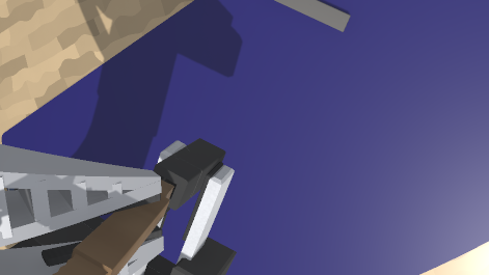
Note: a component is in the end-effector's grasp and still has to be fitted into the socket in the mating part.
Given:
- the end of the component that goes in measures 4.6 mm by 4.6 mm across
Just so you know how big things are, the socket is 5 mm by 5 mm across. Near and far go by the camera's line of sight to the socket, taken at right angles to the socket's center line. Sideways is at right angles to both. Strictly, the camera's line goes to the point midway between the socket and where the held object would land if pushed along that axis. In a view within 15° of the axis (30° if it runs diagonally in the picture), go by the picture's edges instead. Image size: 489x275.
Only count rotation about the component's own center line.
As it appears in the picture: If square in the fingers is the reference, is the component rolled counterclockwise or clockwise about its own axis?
clockwise
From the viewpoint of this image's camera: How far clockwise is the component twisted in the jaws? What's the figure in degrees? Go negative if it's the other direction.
+20
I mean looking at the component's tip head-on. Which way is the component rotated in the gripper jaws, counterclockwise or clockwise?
counterclockwise
